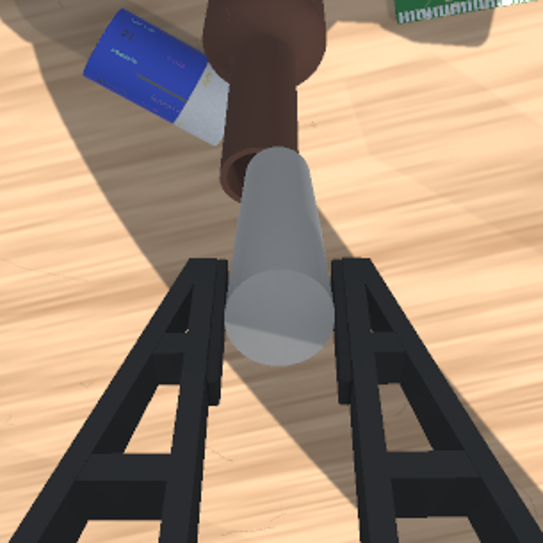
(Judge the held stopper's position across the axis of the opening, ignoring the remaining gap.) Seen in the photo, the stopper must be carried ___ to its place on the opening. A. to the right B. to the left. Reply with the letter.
B

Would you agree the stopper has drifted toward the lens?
Yes

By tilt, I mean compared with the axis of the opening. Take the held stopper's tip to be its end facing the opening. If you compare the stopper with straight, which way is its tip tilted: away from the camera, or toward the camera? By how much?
Away from the camera, 17.9 degrees
